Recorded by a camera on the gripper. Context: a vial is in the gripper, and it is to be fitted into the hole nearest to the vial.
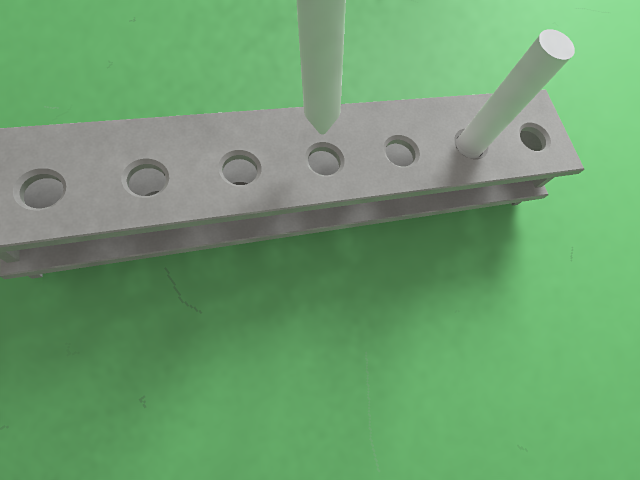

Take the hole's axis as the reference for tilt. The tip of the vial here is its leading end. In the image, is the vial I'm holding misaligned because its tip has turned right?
Yes
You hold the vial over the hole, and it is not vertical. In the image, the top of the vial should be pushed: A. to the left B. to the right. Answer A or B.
B
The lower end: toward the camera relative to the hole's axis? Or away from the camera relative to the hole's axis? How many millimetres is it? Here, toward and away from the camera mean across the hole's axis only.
away, 0.6 mm
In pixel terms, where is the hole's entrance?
(325, 159)
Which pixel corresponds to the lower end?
(322, 131)
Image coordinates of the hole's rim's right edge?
(340, 164)
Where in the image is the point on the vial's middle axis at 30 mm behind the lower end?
(321, 43)
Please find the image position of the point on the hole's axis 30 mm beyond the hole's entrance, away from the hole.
(347, 91)
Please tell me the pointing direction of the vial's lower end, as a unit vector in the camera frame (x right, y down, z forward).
[-0.01, 0.39, 0.92]
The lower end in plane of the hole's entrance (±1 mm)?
no
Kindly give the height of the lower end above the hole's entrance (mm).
11.8 mm
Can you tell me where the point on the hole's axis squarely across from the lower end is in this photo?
(332, 136)
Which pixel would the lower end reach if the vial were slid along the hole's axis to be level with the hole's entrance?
(315, 154)
